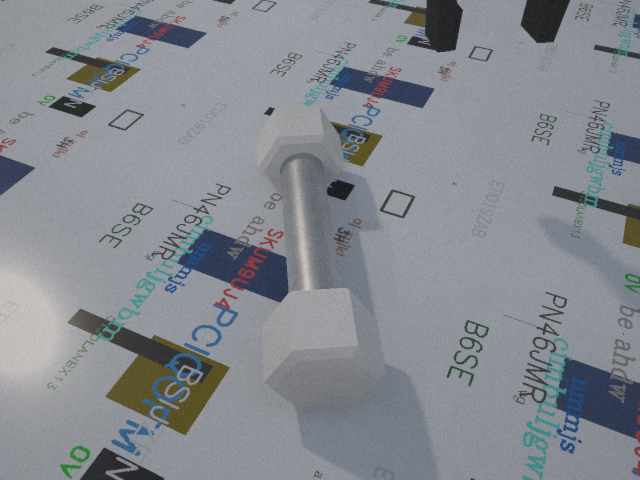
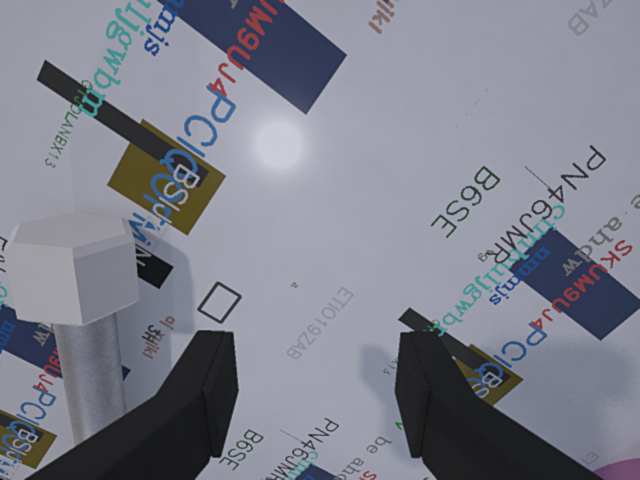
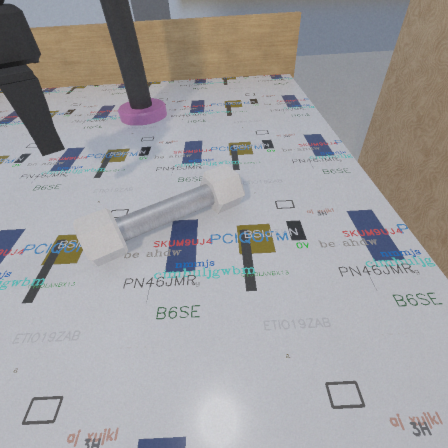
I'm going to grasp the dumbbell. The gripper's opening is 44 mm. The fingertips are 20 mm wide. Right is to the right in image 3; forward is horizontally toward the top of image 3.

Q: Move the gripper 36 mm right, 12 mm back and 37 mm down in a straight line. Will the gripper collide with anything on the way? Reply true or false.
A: false
